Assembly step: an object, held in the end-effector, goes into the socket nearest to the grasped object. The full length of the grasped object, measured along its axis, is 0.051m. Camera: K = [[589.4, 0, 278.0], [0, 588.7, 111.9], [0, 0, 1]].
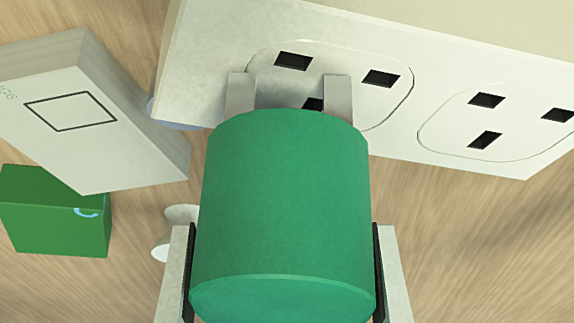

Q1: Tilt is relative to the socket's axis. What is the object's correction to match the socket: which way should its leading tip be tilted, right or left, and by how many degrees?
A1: Left, 2 degrees

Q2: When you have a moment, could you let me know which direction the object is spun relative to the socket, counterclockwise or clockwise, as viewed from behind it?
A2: Counterclockwise

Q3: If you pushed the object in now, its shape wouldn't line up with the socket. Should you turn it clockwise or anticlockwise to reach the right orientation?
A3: Turn it clockwise.

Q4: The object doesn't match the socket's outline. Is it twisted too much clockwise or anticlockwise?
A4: anticlockwise

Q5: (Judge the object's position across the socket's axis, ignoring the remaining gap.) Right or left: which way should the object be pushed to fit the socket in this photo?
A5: It should be pushed to the right.

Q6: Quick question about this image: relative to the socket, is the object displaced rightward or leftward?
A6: It's displaced leftward.

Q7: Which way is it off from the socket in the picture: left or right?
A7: Left

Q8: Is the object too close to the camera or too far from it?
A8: Too far

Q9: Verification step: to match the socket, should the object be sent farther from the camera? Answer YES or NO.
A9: NO
